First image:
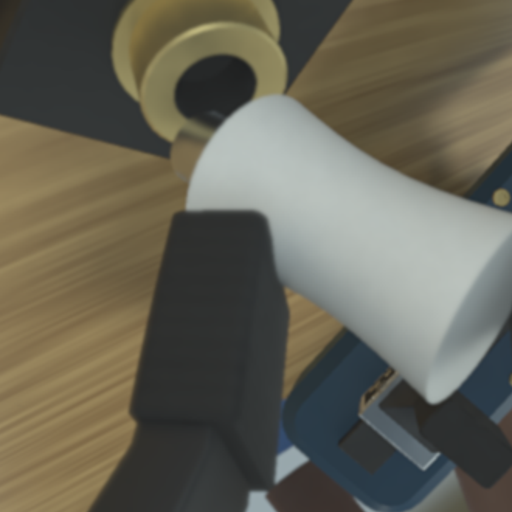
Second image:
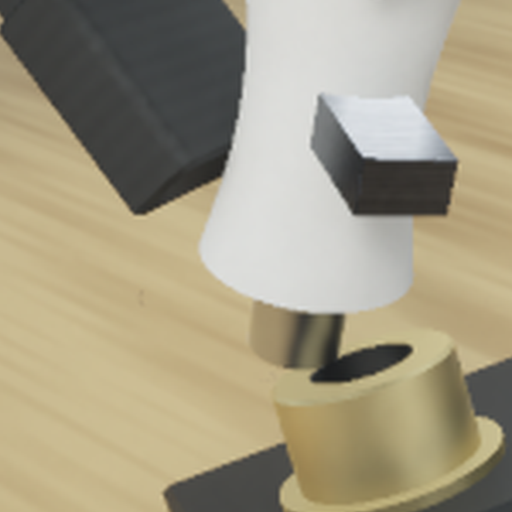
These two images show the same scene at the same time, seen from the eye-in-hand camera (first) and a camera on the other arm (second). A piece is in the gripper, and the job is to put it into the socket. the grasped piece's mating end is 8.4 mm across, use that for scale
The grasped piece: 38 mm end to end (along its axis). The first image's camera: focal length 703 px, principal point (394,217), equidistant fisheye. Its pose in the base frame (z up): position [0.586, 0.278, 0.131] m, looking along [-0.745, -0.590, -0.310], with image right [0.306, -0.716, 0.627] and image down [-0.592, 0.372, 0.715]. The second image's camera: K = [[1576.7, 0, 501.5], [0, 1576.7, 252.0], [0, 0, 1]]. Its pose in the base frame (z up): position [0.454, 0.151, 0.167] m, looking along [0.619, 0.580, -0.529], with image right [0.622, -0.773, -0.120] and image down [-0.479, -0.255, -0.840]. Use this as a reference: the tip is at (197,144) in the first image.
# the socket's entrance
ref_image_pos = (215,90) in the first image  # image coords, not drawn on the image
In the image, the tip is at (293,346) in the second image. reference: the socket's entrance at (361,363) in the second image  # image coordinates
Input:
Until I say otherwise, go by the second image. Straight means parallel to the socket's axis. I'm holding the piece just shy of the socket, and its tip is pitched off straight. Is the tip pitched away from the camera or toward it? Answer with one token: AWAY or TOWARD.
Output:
AWAY
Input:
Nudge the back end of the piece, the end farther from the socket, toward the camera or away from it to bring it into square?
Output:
Away from it
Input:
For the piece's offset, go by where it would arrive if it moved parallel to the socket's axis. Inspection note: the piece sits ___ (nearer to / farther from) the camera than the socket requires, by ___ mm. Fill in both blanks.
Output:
Nearer to, 0.7 mm
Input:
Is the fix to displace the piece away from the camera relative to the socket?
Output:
Yes
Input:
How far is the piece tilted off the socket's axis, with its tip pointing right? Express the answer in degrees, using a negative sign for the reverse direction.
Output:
-22.8
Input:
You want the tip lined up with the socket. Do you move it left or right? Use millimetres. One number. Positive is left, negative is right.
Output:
-5.4
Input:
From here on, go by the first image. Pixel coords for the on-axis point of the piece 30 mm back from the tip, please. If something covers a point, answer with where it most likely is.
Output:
(415,272)
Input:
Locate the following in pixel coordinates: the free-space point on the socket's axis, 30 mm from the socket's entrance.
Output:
(303,293)
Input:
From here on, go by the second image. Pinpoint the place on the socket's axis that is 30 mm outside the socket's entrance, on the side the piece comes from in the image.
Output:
(266,43)
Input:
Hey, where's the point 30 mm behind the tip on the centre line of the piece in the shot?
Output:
(345,32)
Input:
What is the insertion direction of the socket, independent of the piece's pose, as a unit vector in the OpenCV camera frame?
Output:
[0.26, 0.94, 0.22]
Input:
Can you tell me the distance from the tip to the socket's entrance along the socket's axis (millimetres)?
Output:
3.5 mm
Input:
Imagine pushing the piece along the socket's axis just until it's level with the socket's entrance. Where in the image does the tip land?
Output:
(304,382)
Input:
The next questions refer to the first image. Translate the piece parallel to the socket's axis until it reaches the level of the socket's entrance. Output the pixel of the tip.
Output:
(191,125)
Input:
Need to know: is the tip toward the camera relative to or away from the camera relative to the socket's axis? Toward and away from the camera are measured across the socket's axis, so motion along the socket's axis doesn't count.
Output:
away
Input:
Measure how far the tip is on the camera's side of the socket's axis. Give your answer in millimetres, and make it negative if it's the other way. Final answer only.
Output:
-3.5
